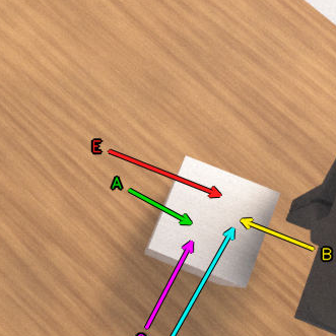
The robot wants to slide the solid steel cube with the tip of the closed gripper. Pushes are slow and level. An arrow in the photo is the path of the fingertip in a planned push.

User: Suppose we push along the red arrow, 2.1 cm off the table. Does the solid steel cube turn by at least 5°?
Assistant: Yes
